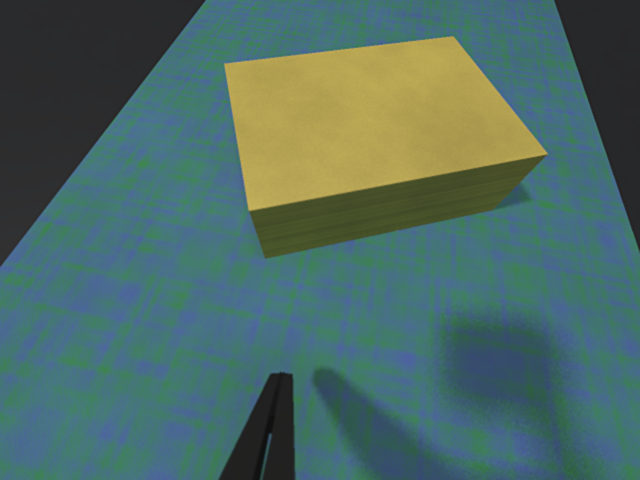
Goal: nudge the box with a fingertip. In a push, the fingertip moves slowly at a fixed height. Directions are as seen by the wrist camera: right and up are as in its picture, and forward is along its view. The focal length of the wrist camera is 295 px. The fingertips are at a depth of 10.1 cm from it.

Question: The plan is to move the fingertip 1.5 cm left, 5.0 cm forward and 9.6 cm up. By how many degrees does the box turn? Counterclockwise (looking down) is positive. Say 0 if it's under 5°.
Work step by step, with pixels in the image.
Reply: The push goes from (282, 379) to (265, 146).
In the image, it goes mostly up.
The center of mass is at (365, 140). Projected to the push's height, it's at (366, 133).
The push's line passes left of the center of mass.
Pushing up, left of the center of mass, turns it clockwise.
Answer: -27

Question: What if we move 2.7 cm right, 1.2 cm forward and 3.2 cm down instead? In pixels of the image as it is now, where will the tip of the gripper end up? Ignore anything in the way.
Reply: (357, 447)
